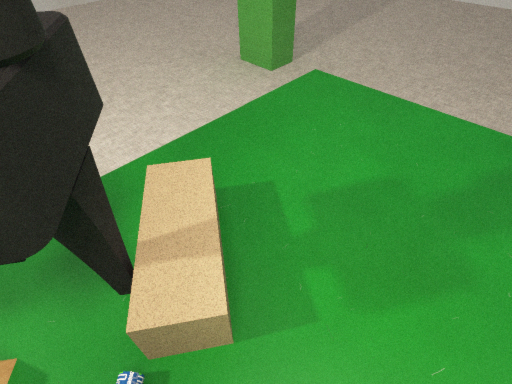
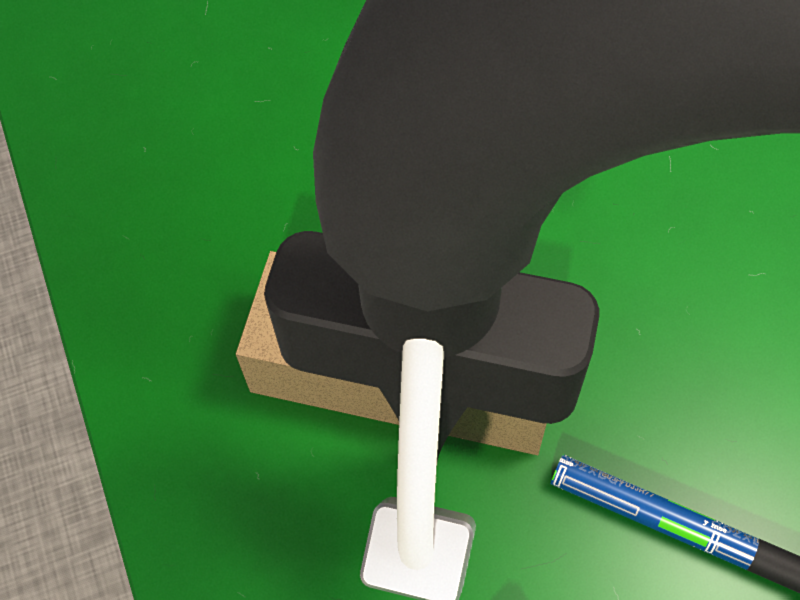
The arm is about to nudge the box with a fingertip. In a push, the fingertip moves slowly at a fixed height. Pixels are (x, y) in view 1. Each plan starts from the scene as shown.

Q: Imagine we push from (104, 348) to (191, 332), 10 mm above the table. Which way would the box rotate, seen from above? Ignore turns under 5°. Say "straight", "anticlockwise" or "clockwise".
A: anticlockwise

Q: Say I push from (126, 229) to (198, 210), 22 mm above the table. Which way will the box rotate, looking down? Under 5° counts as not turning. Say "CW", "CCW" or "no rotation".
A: CW

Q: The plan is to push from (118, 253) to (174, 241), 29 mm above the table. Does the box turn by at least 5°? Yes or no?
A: No

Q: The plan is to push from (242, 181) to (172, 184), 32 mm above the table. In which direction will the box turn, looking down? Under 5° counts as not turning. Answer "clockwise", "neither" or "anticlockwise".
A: anticlockwise

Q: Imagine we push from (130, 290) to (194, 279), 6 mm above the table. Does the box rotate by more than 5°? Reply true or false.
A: true

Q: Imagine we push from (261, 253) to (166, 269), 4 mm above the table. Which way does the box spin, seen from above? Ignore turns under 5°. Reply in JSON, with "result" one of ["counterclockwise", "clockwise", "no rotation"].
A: {"result": "clockwise"}
